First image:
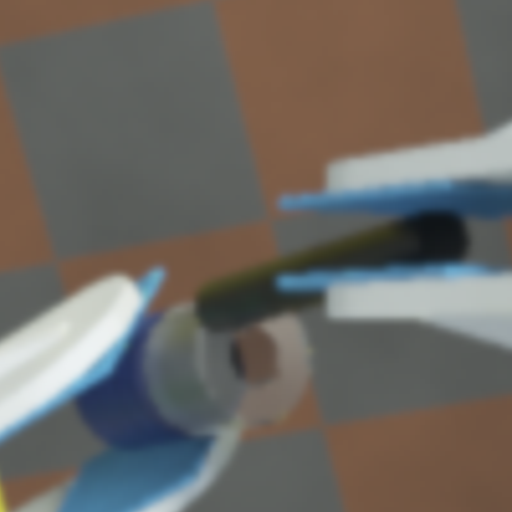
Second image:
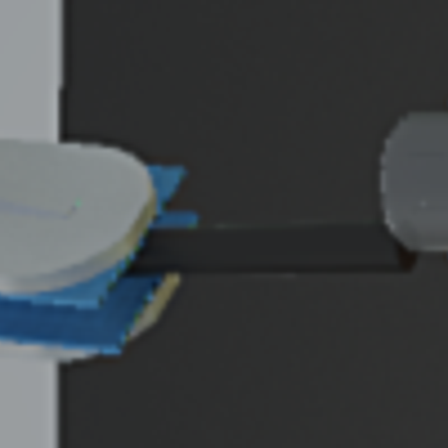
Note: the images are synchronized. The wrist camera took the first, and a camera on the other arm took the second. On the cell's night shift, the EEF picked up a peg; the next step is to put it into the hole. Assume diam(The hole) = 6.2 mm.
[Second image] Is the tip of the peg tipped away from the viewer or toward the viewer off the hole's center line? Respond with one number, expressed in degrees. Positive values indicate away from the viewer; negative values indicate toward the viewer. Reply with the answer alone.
2.7
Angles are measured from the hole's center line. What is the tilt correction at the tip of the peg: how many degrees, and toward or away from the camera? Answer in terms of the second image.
2.7° toward the camera
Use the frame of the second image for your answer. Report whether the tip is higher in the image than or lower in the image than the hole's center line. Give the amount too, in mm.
6.7 mm lower
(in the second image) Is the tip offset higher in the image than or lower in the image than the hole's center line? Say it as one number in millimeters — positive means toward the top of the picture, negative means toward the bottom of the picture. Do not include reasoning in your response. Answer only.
-6.7
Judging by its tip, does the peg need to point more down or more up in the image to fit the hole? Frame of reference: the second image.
down
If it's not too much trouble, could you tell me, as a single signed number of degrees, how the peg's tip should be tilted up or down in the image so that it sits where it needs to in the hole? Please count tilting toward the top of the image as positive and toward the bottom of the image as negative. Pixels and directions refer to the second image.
-2.0°
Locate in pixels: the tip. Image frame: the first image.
(217, 306)
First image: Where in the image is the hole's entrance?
(256, 356)
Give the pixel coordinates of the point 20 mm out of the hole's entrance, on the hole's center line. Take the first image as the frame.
(375, 327)
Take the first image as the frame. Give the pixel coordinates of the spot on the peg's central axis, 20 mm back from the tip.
(325, 273)
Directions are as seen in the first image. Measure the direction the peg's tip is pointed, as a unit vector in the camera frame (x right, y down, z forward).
[-0.52, 0.13, 0.84]
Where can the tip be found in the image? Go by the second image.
(407, 245)
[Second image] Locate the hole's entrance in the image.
(412, 181)
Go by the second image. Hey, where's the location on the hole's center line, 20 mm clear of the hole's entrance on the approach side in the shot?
(252, 182)
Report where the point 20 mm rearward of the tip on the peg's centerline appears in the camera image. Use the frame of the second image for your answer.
(243, 249)
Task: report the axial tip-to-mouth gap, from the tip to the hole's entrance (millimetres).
0.3
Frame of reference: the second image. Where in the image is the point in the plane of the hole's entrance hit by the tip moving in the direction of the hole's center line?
(410, 245)
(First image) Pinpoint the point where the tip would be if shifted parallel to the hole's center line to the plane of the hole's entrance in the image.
(215, 307)
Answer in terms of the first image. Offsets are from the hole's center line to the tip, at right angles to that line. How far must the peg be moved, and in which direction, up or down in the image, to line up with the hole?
5.9 mm down
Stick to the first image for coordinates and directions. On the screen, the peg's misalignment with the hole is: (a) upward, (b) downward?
(a) upward
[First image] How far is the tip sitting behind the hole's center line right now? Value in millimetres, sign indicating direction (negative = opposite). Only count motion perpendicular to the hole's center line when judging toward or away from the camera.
-3.3
